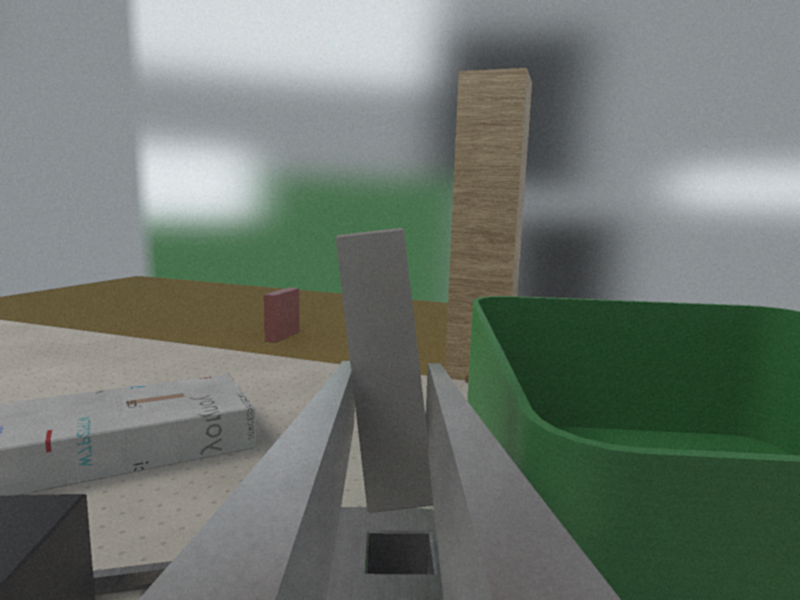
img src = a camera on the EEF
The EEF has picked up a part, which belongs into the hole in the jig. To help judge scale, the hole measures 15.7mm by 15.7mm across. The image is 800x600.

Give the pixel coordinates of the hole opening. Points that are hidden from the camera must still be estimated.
(399, 550)

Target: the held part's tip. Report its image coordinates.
(401, 497)

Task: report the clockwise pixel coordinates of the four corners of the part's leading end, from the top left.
(373, 490), (429, 484), (433, 505), (370, 513)

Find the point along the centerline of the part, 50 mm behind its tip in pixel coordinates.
(377, 288)

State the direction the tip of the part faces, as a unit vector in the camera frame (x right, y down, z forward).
[0.11, 0.99, 0.00]

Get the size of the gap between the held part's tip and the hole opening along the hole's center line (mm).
15.7 mm

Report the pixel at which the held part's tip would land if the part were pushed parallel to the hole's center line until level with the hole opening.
(399, 557)

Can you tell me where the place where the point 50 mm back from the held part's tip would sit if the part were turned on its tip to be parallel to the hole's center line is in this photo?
(408, 289)

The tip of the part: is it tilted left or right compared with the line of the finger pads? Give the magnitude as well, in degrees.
Right, 8°

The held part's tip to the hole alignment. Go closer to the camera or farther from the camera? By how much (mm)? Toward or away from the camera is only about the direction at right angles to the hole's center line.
Farther, 2.4 mm

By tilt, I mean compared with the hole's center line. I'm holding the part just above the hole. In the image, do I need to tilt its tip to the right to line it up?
No

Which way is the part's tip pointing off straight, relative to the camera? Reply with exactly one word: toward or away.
toward
